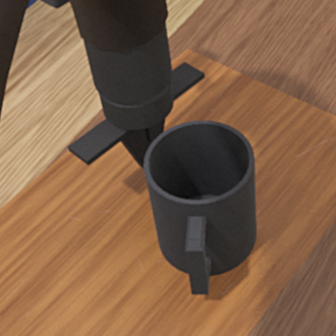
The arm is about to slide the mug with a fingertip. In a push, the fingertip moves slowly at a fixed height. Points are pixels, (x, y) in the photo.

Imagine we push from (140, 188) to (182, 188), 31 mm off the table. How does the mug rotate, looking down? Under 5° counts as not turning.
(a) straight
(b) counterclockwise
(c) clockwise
c
